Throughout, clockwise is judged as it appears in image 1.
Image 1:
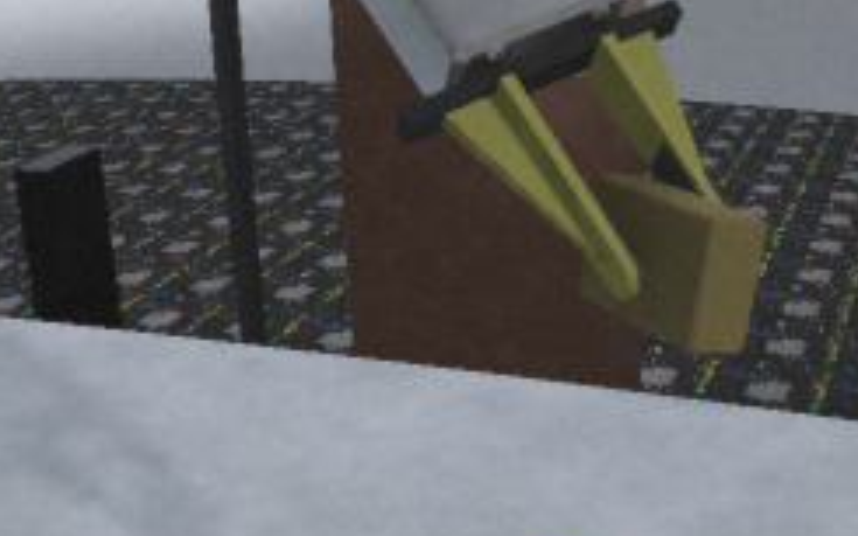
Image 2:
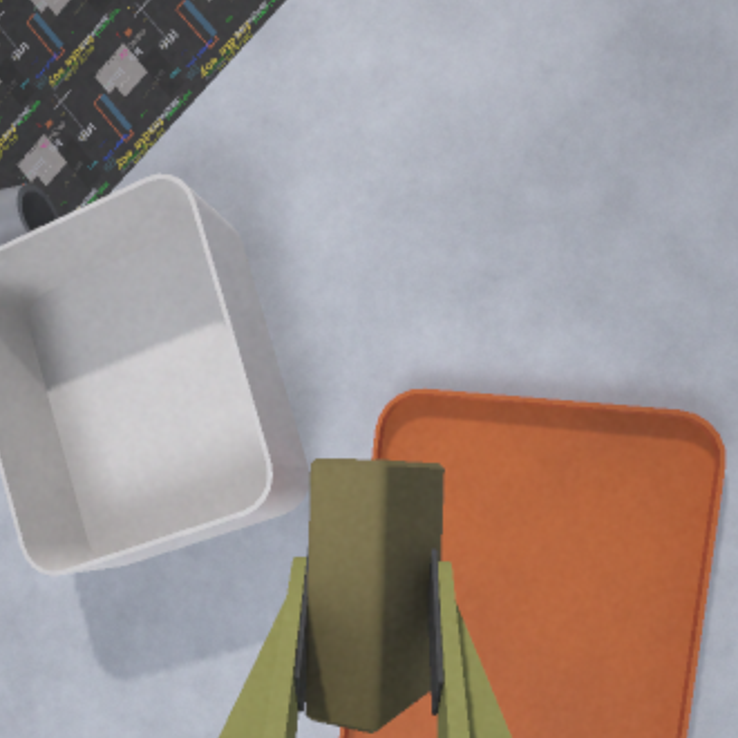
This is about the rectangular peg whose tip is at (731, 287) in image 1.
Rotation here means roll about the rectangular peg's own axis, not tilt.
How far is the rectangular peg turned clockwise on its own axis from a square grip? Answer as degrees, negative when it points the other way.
26.3
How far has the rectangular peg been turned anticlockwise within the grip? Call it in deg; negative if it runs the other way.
-26.3
